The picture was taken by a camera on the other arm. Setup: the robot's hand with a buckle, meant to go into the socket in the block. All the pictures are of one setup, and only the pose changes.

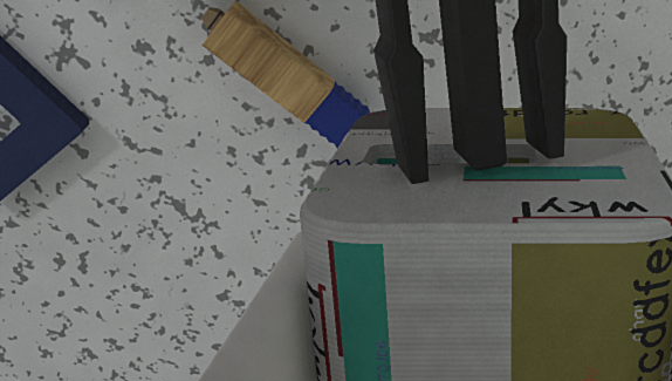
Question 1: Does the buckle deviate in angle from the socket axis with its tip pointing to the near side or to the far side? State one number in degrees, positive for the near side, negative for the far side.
-2
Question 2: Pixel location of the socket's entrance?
(451, 153)
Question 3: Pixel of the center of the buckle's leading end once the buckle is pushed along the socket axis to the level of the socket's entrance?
(480, 168)
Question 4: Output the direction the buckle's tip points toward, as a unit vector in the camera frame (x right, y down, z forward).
[0.07, 0.89, 0.45]

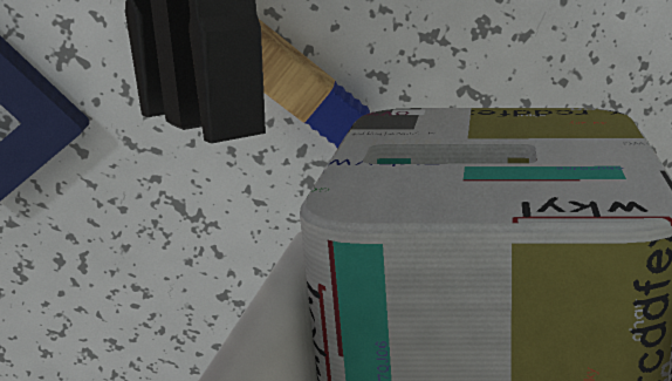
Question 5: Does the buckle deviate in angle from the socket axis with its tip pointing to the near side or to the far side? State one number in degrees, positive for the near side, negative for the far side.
-1
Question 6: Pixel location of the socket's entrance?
(451, 153)
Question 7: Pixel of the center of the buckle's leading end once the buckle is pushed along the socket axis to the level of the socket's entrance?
(204, 136)
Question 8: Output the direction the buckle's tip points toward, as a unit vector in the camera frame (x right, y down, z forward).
[-0.05, 0.91, 0.42]

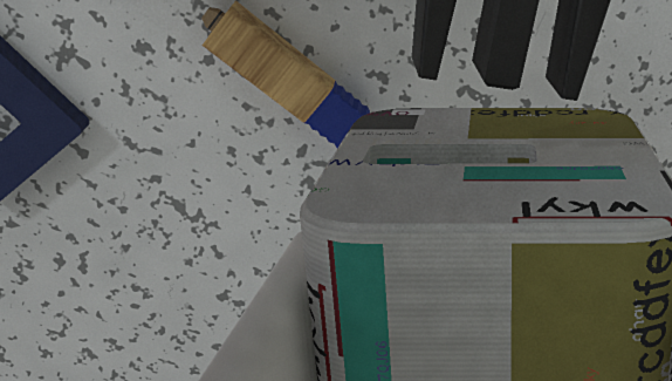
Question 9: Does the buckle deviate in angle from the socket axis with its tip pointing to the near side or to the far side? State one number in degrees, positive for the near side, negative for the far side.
-5
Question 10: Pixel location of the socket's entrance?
(451, 153)
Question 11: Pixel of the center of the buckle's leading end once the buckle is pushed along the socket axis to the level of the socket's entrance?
(494, 164)
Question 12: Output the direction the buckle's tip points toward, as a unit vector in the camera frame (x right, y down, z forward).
[-0.21, 0.85, 0.49]

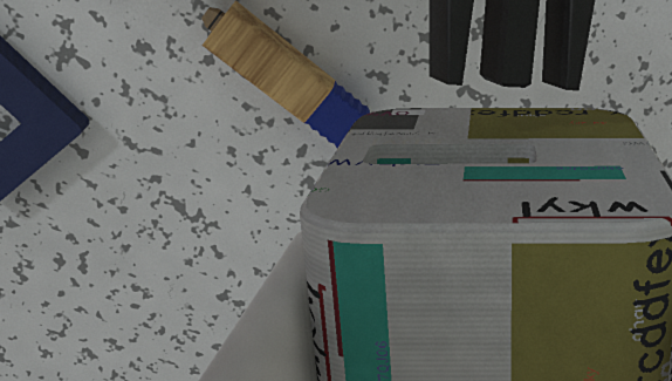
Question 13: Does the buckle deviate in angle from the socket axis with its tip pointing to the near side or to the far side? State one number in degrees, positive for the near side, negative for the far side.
5
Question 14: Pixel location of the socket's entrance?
(451, 153)
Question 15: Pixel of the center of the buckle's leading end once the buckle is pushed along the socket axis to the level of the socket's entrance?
(504, 135)
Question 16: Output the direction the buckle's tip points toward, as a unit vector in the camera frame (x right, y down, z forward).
[-0.09, 0.94, 0.34]

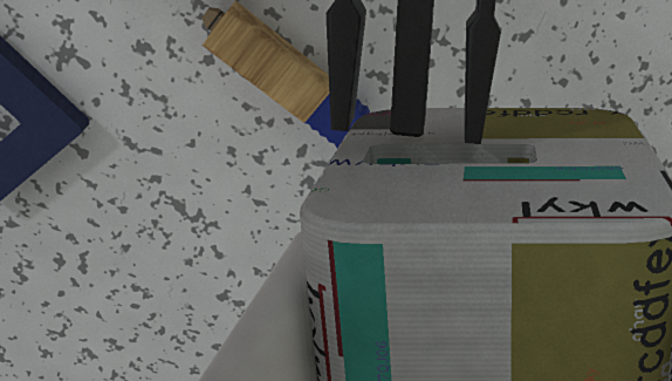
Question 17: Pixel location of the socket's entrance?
(451, 153)
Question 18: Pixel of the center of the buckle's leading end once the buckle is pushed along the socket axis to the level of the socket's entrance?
(408, 147)
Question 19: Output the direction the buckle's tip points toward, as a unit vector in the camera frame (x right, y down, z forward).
[-0.11, 0.91, 0.41]
